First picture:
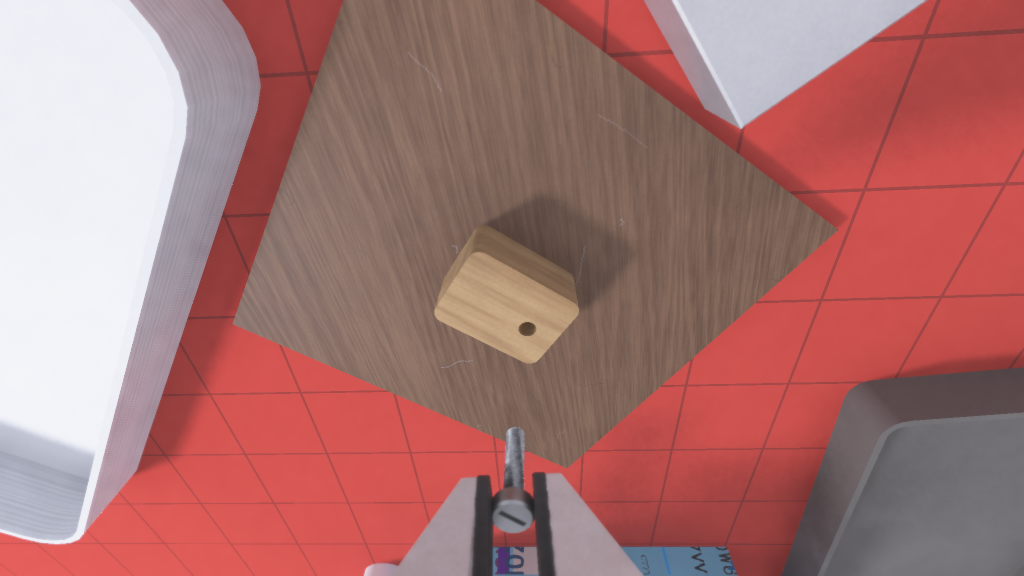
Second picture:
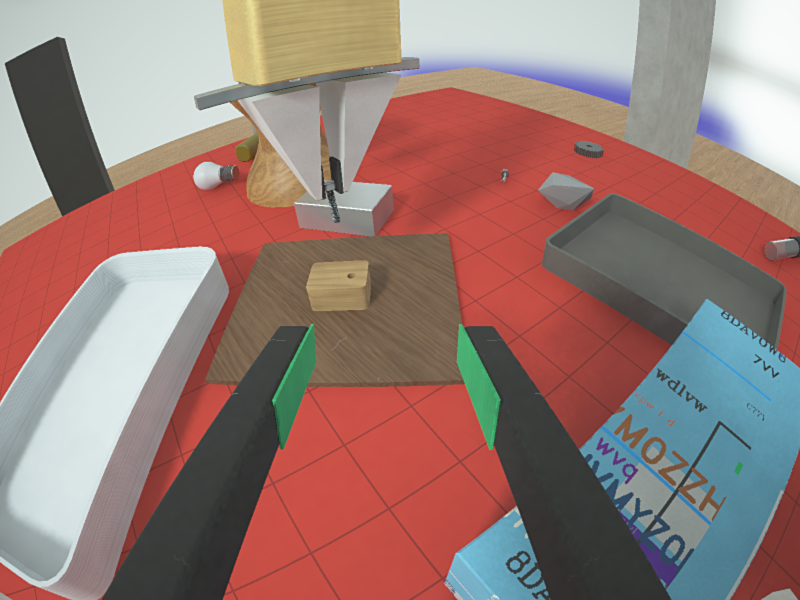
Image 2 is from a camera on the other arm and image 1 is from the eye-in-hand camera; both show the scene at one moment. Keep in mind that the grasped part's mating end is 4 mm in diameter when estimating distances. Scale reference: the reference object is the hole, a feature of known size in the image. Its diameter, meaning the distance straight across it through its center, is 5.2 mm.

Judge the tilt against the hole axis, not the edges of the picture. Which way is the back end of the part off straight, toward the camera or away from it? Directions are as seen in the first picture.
Toward the camera, by 11°.
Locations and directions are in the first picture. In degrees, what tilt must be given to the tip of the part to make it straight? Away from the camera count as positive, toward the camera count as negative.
-11°
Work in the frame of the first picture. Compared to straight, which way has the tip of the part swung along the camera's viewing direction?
Away from the camera
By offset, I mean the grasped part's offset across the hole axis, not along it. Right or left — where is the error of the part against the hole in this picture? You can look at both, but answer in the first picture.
Left
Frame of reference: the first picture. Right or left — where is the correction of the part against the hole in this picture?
Right
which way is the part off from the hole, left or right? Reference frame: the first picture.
left
